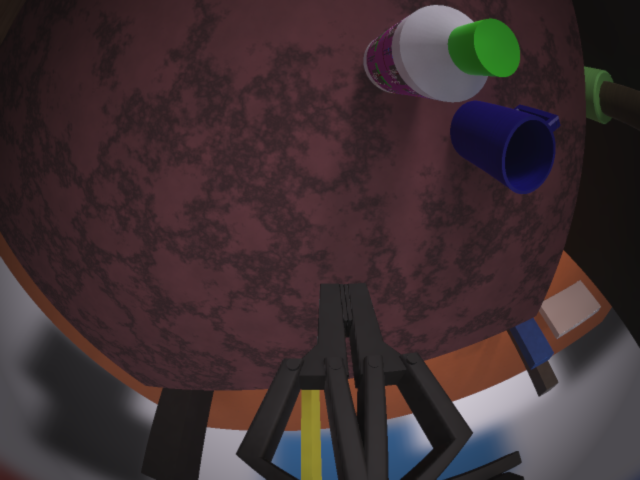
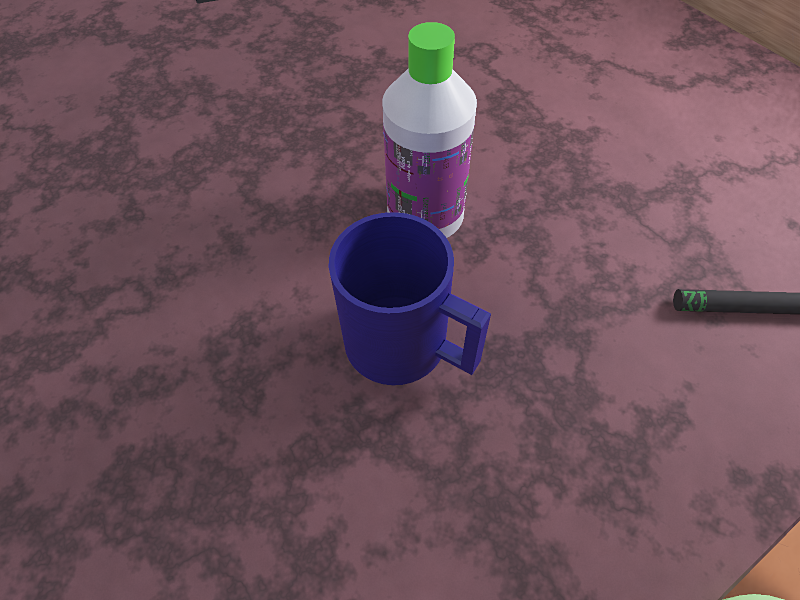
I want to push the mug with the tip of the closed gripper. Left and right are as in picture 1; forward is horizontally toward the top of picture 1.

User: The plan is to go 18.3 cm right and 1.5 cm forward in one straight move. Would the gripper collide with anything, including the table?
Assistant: No
